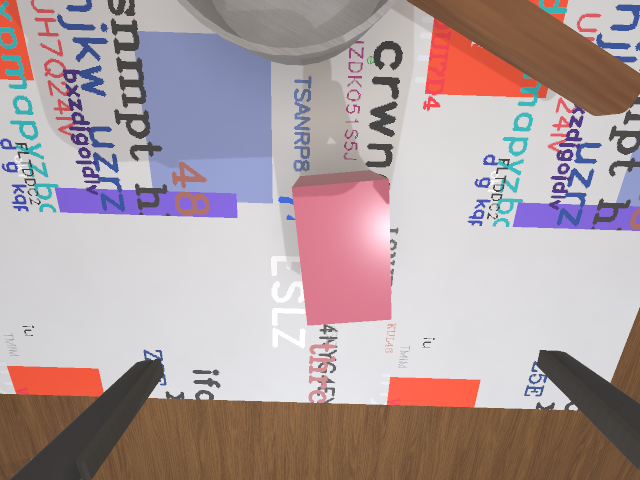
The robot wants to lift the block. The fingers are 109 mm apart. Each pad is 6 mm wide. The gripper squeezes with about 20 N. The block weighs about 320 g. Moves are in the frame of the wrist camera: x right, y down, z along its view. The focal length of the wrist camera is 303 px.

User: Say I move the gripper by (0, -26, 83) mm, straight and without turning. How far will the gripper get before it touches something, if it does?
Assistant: All the way

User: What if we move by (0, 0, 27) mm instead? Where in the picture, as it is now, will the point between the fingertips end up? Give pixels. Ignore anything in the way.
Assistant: (341, 332)

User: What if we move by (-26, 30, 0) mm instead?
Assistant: (259, 466)
